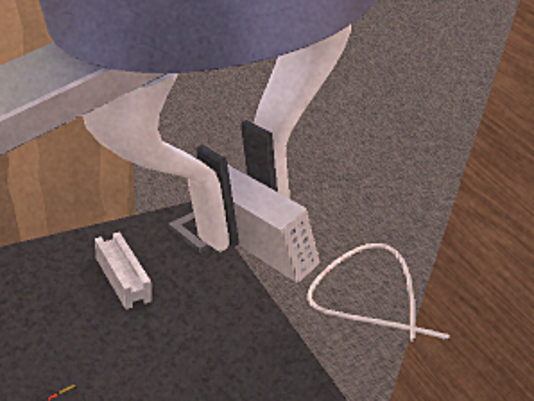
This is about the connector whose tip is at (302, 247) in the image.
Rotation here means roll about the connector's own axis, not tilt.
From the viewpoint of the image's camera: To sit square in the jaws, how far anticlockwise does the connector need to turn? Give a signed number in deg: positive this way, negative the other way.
-11.1
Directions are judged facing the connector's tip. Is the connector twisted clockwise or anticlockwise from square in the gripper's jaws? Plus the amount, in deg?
11.1° anticlockwise
